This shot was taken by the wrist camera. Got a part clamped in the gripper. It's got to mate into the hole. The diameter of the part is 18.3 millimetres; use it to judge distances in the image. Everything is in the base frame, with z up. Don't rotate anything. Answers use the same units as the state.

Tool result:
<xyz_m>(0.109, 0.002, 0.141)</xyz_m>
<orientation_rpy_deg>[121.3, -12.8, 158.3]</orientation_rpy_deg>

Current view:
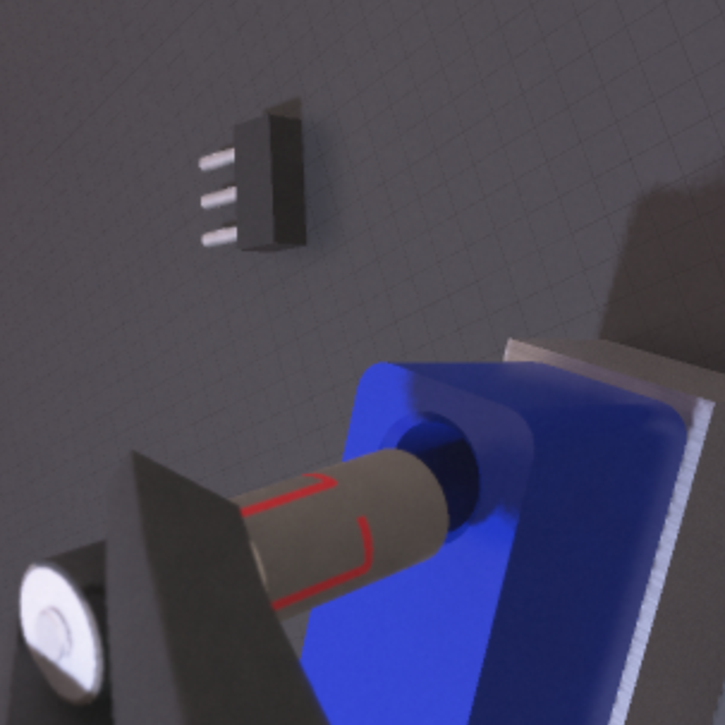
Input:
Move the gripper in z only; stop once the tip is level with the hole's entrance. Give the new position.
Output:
(0.109, 0.002, 0.129)
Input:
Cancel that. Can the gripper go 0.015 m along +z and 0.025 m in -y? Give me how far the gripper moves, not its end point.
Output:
(0.000, -0.025, 0.015)
